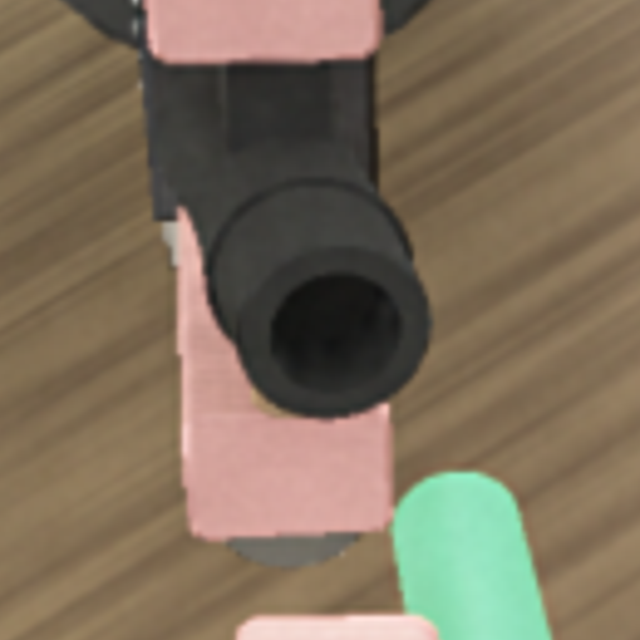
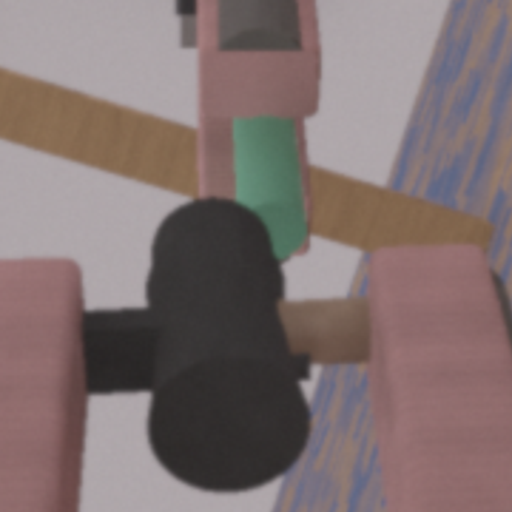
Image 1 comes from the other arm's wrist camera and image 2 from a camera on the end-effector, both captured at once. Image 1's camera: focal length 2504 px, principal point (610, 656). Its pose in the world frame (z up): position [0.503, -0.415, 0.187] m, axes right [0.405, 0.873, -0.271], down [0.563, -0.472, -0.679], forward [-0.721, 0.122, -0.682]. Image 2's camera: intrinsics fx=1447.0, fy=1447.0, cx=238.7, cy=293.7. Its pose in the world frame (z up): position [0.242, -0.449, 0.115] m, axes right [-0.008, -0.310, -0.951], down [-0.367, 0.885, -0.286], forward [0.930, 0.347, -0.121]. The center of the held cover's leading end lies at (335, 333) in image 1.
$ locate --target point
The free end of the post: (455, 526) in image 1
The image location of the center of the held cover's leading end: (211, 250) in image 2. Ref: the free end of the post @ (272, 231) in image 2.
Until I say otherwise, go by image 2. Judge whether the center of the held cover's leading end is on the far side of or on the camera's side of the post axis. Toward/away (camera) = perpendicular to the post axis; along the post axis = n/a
camera's side

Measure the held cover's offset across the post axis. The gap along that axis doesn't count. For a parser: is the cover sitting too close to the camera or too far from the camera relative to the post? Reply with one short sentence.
It is too close to the camera.

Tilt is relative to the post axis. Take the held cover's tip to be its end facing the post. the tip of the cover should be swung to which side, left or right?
right

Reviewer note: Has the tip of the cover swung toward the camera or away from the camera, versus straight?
The tip has swung 7° away from the camera.

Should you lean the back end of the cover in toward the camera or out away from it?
away

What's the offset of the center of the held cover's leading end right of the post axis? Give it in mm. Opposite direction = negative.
-6.4
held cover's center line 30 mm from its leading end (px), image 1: (252, 143)
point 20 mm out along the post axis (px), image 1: (419, 357)
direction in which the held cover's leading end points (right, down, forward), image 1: [0.28, 0.55, -0.79]
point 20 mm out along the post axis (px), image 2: (281, 344)
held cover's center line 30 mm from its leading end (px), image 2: (228, 420)
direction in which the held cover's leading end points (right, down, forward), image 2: [-0.06, -0.49, 0.87]
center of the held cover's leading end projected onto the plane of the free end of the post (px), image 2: (210, 187)
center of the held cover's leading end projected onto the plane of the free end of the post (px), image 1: (352, 436)

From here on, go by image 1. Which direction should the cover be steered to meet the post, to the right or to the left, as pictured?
It should be steered to the right.

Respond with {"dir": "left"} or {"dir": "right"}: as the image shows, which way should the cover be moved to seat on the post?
{"dir": "right"}
